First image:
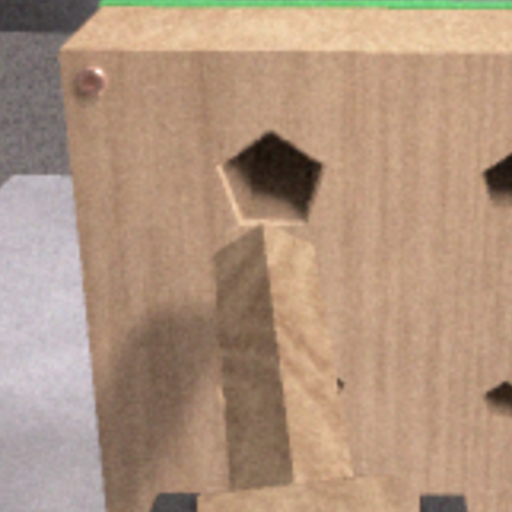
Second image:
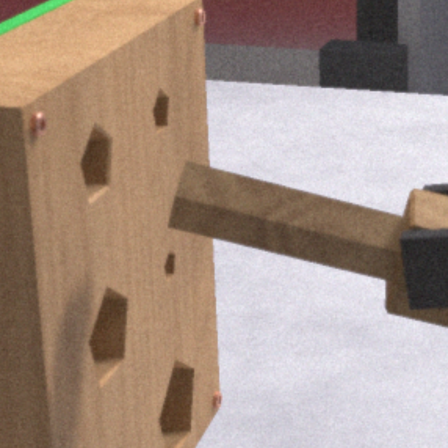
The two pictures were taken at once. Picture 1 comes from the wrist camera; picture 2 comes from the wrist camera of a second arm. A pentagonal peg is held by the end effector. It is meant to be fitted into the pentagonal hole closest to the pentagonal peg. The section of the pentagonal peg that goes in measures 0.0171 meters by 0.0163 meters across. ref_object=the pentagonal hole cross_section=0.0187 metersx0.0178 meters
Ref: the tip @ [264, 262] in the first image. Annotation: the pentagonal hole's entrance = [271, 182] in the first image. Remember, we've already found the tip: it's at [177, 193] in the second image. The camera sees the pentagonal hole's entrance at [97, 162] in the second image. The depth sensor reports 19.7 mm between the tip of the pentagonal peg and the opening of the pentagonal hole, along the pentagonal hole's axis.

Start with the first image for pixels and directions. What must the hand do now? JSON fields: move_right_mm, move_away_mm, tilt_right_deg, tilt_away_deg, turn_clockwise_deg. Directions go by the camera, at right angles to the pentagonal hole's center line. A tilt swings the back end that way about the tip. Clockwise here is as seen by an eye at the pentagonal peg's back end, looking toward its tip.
{"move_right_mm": -2.2, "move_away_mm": -6.7, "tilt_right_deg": -13, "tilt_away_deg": -13, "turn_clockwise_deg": 0}
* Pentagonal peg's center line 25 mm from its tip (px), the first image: [277, 367]
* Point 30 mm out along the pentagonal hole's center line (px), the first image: [253, 250]
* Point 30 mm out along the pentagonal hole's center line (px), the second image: [216, 169]
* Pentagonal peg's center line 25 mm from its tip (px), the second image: [276, 217]
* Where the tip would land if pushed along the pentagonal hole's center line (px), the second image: [100, 188]
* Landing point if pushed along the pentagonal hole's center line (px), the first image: [275, 217]

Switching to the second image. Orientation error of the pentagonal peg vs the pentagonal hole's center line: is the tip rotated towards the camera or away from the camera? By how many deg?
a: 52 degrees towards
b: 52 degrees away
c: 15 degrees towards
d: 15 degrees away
c

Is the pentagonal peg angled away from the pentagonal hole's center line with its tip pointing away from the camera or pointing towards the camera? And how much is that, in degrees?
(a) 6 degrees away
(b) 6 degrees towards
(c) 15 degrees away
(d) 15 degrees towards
d

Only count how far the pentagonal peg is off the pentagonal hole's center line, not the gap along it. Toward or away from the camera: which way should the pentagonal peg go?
Toward the camera
